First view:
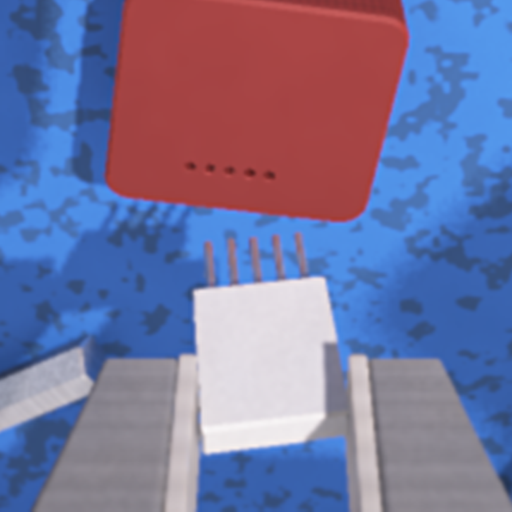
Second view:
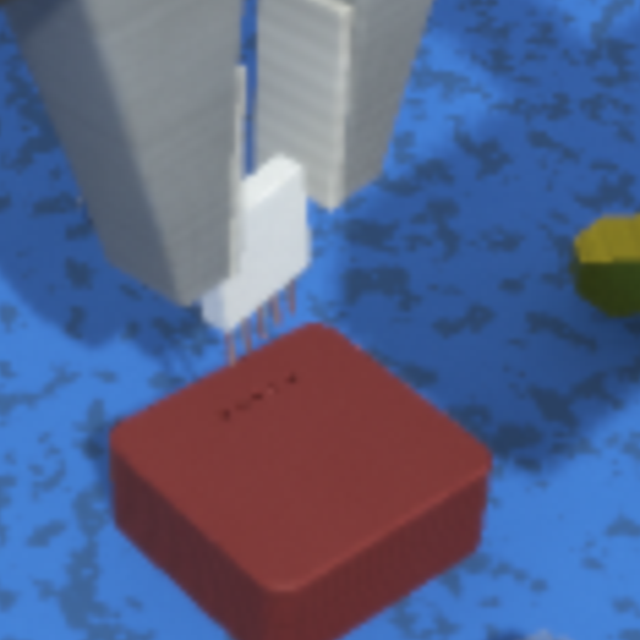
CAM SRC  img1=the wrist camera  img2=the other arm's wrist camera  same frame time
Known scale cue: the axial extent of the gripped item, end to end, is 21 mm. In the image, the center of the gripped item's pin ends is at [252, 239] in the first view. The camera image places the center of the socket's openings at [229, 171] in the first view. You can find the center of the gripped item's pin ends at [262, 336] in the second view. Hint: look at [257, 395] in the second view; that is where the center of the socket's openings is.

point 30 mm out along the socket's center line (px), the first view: [216, 405]
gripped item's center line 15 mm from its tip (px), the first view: [268, 367]
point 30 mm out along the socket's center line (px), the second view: [262, 192]
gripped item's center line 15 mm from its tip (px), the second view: [251, 237]
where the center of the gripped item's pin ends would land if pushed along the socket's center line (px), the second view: [260, 422]
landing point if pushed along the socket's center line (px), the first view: [254, 151]
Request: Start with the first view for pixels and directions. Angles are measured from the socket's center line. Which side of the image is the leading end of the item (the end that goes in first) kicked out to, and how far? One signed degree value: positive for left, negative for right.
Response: 7°
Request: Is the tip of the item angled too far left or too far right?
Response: Too far left
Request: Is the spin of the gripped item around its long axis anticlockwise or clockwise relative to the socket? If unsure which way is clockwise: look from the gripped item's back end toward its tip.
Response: anticlockwise
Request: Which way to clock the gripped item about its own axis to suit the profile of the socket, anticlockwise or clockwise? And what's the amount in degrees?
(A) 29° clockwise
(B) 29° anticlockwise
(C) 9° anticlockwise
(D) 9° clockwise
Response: D
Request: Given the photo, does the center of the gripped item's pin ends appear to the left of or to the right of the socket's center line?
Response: right
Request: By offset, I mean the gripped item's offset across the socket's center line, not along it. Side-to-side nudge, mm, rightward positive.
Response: -3.1 mm
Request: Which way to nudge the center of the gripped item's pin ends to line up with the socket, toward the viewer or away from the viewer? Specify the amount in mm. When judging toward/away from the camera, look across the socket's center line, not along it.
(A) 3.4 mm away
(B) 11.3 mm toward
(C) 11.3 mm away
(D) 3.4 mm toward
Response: A
